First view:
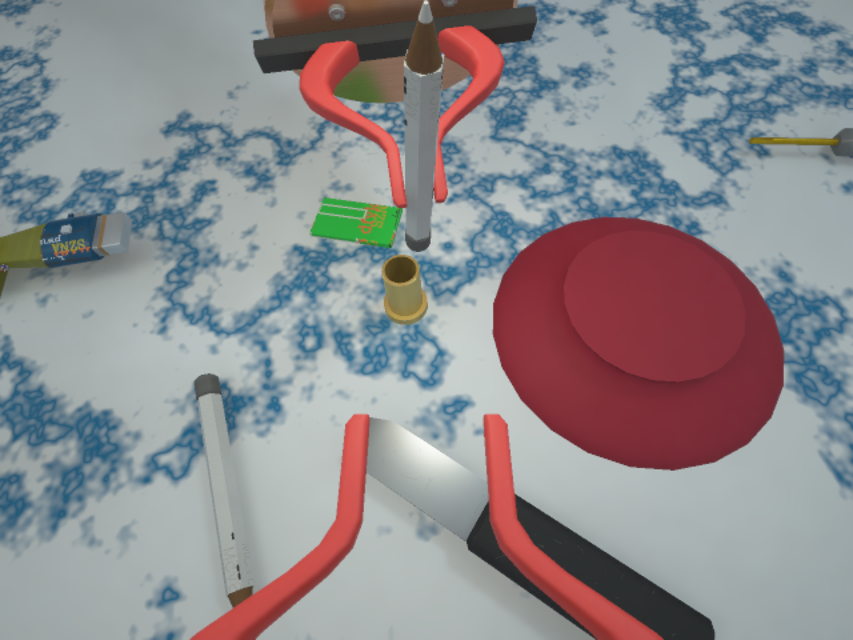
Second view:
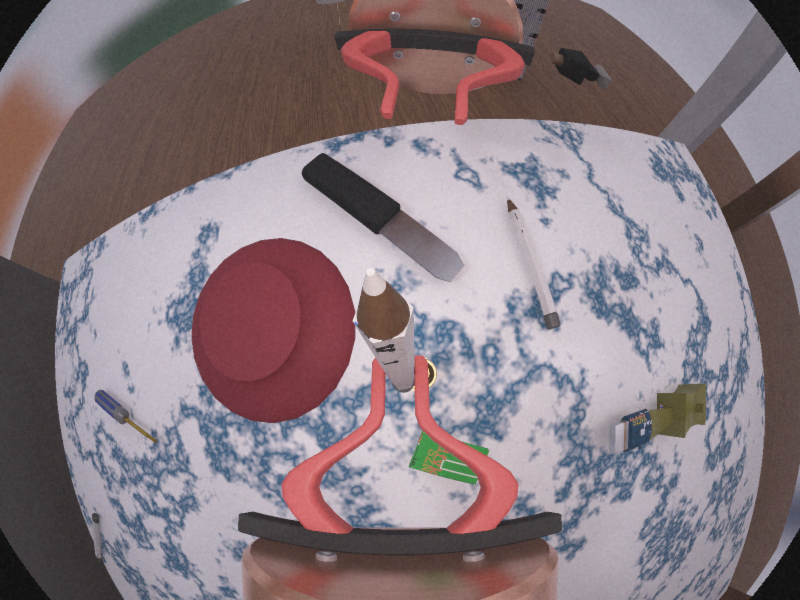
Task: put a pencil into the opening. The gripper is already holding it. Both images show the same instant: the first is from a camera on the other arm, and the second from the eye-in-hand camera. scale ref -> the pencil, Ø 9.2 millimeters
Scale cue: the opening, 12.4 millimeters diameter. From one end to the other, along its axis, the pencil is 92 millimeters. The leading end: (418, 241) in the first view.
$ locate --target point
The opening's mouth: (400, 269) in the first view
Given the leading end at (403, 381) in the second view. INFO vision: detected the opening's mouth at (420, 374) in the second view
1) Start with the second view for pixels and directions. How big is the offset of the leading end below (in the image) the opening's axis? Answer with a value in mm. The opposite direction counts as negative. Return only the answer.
3

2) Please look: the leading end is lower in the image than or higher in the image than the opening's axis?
lower

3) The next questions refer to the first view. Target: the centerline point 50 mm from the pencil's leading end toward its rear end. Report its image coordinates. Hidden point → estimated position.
(421, 151)

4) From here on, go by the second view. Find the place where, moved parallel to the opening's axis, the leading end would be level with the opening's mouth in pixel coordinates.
(403, 380)

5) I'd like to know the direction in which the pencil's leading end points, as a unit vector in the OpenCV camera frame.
[0.05, 0.40, 0.92]

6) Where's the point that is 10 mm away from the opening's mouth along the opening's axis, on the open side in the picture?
(422, 374)

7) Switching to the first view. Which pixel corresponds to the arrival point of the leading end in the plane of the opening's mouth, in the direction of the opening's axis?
(419, 260)

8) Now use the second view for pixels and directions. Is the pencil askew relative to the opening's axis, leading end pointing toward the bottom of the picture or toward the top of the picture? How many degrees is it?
down, 9°

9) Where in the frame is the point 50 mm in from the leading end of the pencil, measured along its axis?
(395, 356)

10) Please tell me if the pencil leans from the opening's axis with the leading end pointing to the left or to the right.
right

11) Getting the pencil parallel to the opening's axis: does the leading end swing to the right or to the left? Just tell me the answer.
left

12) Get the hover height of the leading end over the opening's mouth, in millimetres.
12 mm

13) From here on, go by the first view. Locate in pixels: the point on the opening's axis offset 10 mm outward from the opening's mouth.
(398, 254)

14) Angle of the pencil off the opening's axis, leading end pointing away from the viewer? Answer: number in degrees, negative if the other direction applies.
9

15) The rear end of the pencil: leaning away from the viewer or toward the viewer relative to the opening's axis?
toward
